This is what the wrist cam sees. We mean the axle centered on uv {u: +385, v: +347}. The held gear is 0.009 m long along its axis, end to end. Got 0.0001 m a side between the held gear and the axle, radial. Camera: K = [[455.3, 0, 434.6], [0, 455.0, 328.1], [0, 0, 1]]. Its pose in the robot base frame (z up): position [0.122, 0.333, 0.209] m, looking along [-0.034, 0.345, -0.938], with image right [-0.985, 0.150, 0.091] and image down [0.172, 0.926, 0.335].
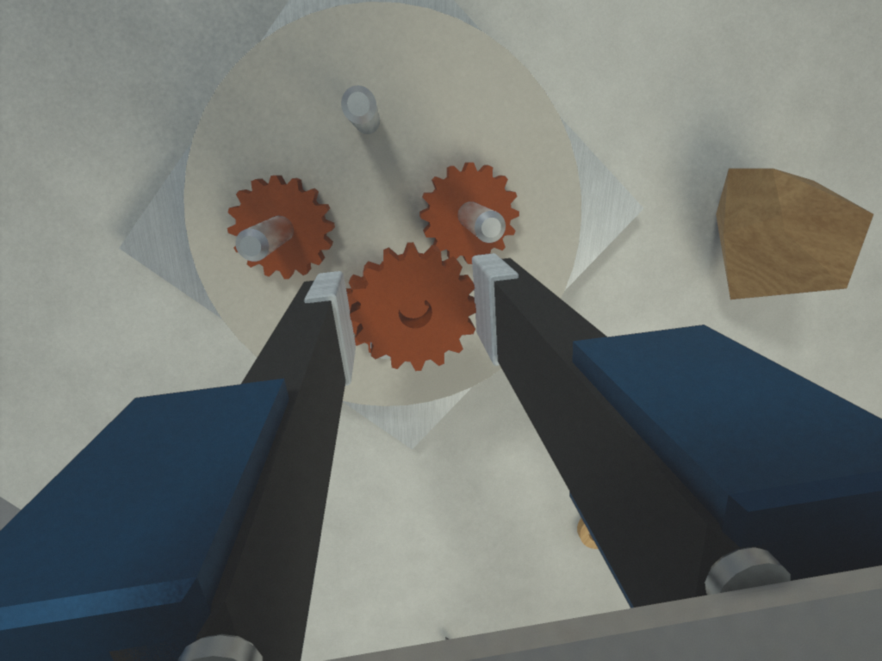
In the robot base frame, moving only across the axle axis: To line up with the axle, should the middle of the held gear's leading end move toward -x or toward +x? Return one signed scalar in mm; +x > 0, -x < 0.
11
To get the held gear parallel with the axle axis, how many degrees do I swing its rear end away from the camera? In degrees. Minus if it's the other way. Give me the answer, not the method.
-1
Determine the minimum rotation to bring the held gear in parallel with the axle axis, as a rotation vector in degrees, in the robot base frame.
[1, 1, 0]
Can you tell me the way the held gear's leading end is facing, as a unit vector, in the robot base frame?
[0.01, -0.03, -1.00]
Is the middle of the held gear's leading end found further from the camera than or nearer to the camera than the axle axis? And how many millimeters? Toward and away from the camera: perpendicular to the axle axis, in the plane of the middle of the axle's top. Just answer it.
nearer, 15 mm
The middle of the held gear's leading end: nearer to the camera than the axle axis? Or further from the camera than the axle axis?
nearer
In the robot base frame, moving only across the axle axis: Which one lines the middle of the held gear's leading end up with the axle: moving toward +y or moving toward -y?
+y
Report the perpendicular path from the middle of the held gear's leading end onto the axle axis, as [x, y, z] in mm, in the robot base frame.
[11.4, 13.6, 0.0]
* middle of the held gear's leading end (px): (413, 303)
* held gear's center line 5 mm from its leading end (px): (414, 308)
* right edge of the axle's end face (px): (394, 347)
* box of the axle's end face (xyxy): [375, 338, 394, 356]
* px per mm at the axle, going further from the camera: 2.9
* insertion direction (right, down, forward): [-0.09, -0.33, 0.94]
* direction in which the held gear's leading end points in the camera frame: [-0.11, -0.36, 0.93]
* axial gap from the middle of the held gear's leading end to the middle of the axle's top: 2 mm
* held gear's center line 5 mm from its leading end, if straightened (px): (414, 308)
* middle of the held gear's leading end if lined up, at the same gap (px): (384, 350)
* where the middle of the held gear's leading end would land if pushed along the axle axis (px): (413, 301)
